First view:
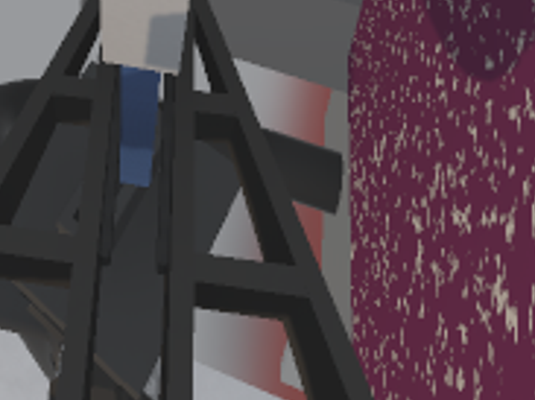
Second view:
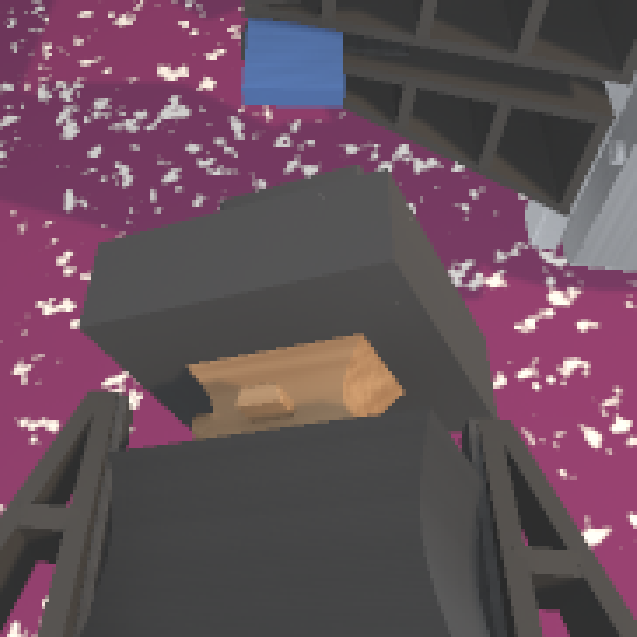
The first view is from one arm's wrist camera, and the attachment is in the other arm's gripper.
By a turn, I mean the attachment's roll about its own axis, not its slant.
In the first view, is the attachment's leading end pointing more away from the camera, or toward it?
toward
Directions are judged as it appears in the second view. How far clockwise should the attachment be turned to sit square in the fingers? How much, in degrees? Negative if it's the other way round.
25
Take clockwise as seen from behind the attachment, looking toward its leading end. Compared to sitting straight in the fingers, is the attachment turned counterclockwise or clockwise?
counterclockwise
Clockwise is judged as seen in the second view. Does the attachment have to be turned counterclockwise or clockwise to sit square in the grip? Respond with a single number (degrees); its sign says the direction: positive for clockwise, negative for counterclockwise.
25
